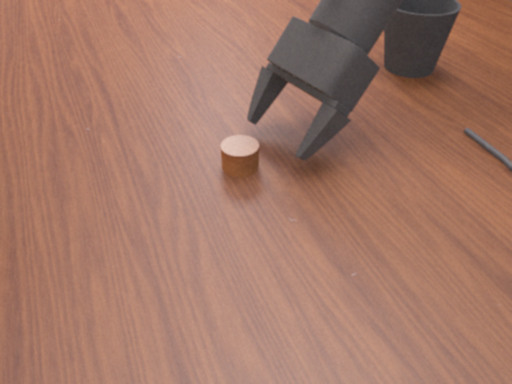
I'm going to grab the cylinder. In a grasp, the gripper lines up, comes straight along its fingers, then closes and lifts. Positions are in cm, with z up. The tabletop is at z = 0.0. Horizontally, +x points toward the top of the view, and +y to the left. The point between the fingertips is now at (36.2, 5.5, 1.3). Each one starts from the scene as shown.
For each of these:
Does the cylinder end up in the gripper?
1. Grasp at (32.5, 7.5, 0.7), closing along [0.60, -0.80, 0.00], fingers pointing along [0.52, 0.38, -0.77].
No.
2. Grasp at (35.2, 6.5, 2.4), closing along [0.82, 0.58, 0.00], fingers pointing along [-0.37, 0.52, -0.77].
No.
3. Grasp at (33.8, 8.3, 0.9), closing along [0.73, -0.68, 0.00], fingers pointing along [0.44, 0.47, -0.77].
Yes.
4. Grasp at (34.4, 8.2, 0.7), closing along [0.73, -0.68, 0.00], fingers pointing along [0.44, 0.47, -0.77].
Yes.
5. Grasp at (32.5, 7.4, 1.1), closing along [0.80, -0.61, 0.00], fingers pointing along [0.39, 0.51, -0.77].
No.
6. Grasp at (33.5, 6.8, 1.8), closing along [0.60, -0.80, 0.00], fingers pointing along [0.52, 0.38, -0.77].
No.
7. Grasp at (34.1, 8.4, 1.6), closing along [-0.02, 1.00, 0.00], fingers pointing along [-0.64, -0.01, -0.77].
Yes.
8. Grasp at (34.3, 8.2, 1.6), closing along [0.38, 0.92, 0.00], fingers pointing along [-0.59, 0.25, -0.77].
Yes.
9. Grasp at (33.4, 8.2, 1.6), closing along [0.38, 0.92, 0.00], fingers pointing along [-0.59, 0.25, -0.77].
Yes.
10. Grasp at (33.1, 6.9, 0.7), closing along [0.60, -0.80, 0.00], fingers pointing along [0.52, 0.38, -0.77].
No.
